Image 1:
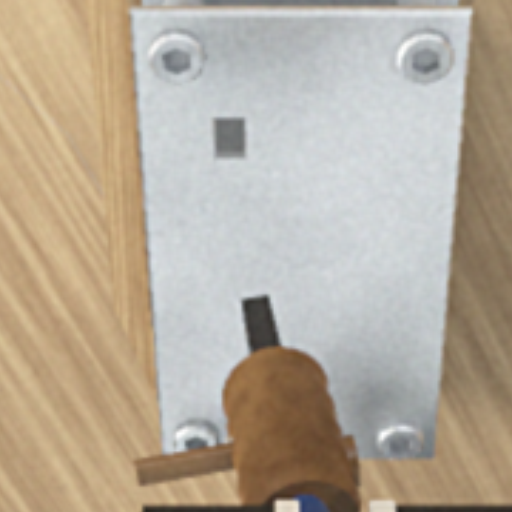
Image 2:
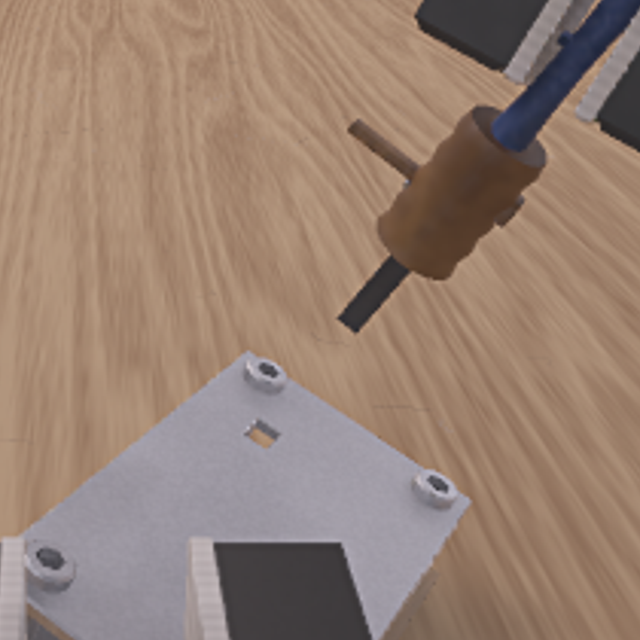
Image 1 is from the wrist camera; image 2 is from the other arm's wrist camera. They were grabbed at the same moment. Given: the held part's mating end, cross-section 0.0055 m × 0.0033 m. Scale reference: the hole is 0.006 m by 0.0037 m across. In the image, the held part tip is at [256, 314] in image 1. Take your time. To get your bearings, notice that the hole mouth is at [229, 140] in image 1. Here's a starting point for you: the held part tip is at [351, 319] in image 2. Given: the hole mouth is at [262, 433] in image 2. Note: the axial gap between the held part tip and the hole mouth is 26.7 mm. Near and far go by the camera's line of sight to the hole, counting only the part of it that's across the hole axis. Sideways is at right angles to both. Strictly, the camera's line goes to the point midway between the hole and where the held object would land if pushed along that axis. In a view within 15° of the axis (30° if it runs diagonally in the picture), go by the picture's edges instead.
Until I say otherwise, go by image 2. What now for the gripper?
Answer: Swing the held part's rear end 9° left, pivoting on its leading end. Roll it 5° clockwise, as seen from its rear end. Move the held part 3 mm left and 7 mm away from the camera. Then push it straight in.
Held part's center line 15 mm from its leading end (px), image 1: [277, 403]
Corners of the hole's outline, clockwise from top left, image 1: [214, 119], [244, 119], [244, 159], [215, 159]
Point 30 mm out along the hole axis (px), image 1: [220, 288]
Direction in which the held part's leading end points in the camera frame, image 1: [-0.16, -0.59, 0.79]
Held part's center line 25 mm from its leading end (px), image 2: [470, 180]
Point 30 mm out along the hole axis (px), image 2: [355, 270]
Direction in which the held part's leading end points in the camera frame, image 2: [-0.47, 0.70, 0.55]
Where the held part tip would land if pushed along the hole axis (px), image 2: [267, 465]
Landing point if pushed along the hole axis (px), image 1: [260, 181]
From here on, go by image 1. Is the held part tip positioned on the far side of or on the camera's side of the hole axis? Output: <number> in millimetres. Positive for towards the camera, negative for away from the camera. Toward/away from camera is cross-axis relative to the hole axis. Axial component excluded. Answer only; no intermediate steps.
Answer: -6
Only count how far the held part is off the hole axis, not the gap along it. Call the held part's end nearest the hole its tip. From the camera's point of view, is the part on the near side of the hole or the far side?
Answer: The far side.
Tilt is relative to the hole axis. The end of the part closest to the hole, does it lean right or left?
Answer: It leans left.
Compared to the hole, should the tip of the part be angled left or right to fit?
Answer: Right.
